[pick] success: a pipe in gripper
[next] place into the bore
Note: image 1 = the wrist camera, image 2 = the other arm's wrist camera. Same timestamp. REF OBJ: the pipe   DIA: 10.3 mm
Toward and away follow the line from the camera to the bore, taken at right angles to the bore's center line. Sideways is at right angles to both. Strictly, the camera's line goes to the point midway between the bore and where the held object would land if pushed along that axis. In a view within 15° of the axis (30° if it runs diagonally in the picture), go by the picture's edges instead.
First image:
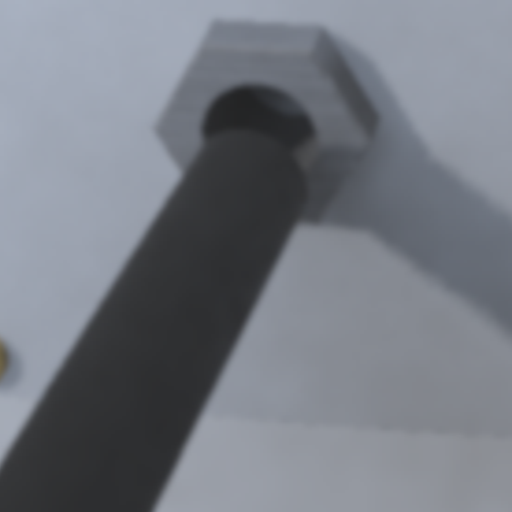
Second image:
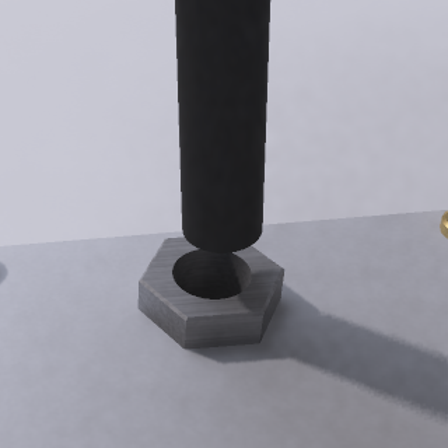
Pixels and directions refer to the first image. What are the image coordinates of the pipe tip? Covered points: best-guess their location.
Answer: [248, 185]
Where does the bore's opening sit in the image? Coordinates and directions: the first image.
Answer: [259, 138]
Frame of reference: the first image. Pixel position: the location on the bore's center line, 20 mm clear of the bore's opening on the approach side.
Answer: [206, 255]
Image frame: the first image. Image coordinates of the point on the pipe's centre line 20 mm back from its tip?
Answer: [175, 313]
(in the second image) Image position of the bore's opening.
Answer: [211, 273]
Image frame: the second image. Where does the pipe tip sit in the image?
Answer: [222, 227]
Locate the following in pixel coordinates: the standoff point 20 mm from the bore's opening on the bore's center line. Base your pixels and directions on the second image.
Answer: [221, 151]
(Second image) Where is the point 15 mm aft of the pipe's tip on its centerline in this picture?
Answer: [222, 132]
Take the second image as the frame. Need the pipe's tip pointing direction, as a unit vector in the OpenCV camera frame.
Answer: [0.15, 0.75, 0.64]
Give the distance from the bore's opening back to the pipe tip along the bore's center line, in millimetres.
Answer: 8.0
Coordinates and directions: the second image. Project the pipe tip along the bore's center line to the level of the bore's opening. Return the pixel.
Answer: [218, 273]
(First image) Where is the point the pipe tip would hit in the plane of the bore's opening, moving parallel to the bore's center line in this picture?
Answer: [268, 141]
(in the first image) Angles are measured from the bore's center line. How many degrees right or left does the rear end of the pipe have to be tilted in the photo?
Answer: 3.4° right.
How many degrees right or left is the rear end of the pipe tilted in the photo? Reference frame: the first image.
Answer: 3.4° left.
